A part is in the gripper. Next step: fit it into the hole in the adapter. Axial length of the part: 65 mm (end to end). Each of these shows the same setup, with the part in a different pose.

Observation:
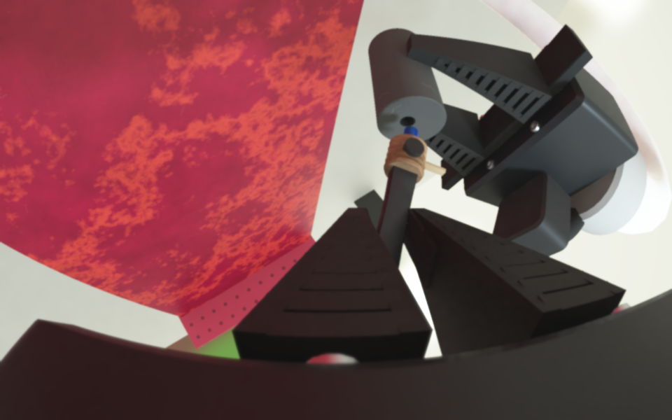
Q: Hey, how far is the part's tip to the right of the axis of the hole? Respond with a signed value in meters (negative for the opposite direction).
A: +0.0007

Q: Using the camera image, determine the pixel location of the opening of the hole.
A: (407, 121)

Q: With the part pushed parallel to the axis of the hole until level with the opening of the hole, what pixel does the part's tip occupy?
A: (408, 114)

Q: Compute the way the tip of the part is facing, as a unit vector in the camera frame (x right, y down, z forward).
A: [0.28, -0.86, 0.42]

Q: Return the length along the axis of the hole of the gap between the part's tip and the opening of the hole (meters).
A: 0.0082 m

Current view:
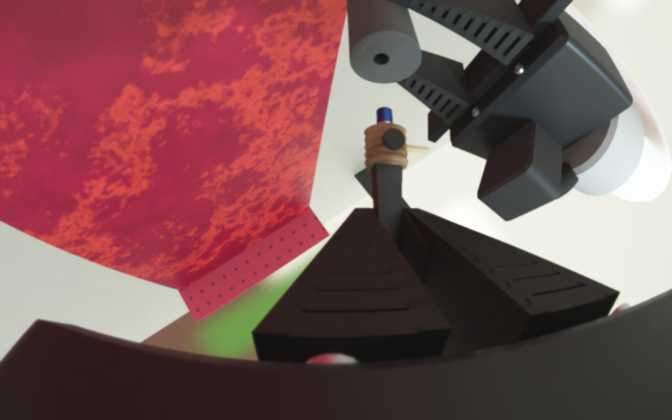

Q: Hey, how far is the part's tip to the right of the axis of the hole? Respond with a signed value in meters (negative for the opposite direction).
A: -0.0013

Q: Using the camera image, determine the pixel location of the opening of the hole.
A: (381, 59)

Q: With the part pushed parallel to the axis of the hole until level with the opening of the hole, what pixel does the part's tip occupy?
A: (377, 58)

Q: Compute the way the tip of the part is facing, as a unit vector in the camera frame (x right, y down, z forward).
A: [0.02, -0.98, 0.18]

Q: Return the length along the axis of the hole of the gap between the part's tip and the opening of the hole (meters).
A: 0.0258 m
